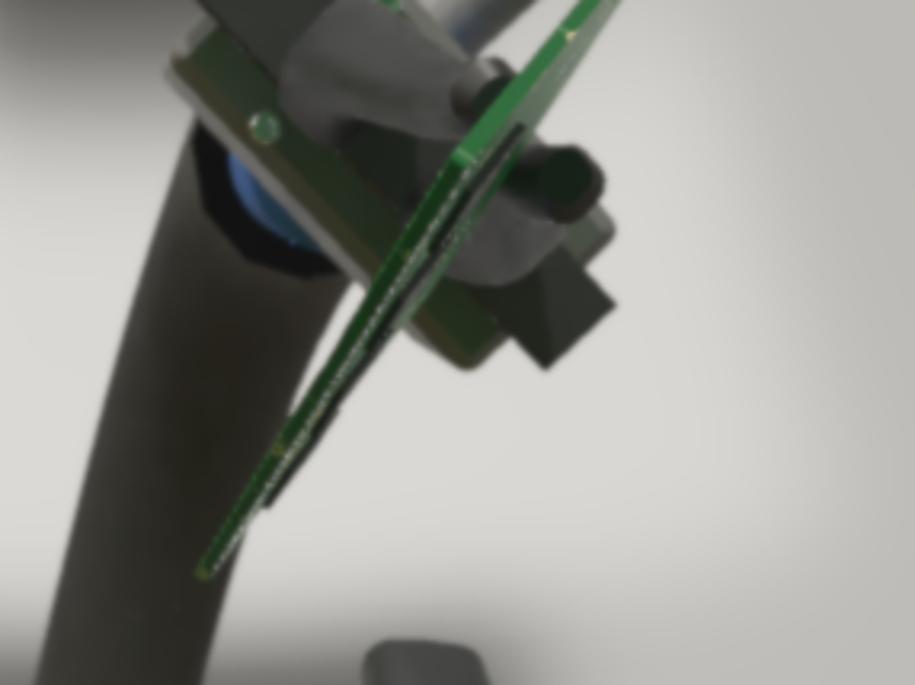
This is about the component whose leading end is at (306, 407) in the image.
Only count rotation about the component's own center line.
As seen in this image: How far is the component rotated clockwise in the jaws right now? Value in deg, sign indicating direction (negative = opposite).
-17

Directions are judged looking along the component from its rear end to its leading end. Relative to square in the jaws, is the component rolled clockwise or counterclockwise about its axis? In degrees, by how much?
17 degrees clockwise
